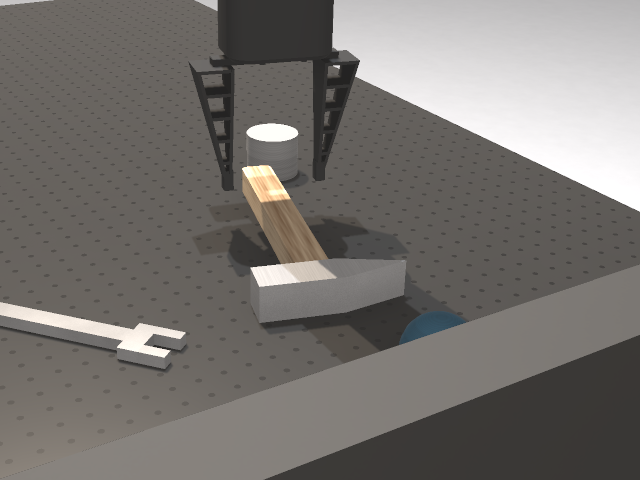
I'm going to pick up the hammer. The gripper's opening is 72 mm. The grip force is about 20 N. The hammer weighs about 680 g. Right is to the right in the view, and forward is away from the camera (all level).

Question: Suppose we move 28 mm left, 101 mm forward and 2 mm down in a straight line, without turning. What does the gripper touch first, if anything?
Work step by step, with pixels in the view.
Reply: Path of the gripper's tip: (273, 183) to (248, 142)
Height above the table: 34 mm to 31 mm
After 77 mm, a finger hits the plastic cylinder at (291, 138).
Answer: The plastic cylinder
